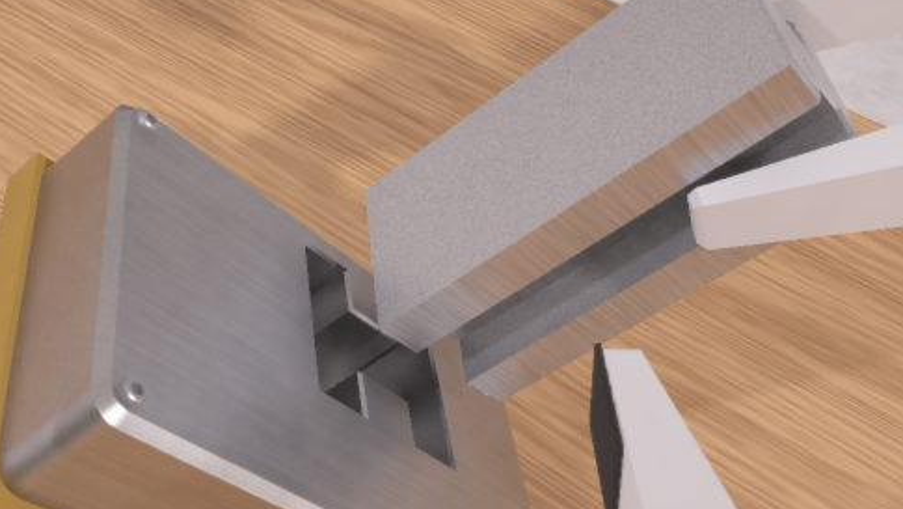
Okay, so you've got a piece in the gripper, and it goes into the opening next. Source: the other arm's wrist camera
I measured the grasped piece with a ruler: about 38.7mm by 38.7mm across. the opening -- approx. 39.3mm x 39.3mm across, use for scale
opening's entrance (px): [380, 354]
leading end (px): [429, 298]
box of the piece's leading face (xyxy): [366, 206, 491, 392]
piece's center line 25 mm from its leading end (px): [519, 240]
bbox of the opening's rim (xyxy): [308, 252, 450, 460]
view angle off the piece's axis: 63°
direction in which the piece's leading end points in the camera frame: [-0.76, 0.49, 0.42]
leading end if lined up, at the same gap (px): [415, 330]
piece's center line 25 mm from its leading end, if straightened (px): [520, 235]
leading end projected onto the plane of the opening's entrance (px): [396, 321]

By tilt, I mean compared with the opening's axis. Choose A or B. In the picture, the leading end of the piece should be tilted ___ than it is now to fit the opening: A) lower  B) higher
A

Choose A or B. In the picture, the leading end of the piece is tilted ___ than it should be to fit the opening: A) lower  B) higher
B

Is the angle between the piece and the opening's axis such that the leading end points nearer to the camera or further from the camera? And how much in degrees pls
4° further

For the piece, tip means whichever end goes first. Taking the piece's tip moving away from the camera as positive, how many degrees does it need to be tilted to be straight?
-4°

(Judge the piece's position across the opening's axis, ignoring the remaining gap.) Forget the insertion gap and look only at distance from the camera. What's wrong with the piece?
Too far from the camera.

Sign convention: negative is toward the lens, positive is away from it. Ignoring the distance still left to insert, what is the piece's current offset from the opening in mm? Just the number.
16.2

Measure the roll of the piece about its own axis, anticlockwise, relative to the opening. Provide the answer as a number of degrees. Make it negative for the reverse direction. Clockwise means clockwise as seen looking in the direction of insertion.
2
